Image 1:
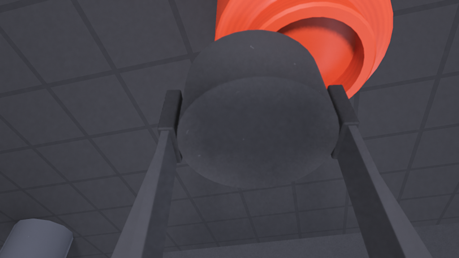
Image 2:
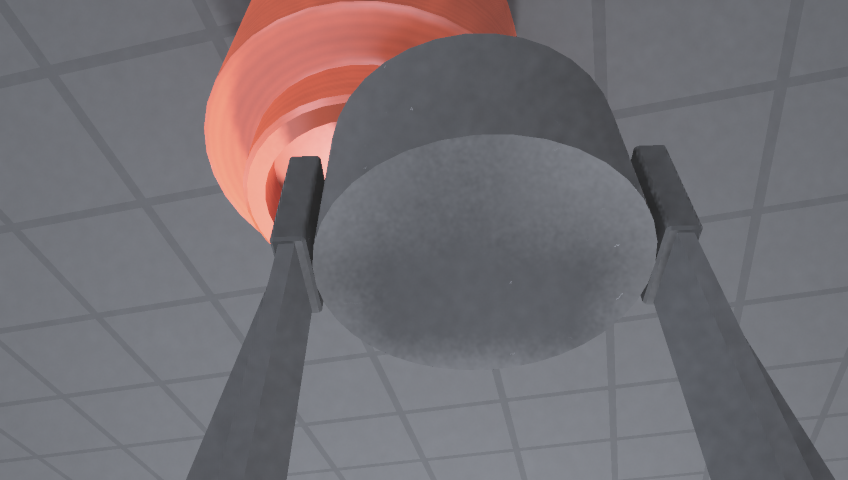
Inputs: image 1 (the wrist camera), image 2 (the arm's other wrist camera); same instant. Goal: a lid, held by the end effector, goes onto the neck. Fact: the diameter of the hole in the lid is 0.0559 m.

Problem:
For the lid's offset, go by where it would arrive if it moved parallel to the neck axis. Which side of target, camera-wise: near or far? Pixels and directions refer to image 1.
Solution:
Far.

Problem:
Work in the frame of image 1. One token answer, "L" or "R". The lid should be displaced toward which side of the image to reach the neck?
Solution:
R

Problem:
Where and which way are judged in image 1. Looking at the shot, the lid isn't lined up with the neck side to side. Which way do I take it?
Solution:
Right

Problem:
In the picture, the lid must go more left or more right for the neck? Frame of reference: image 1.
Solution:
More right
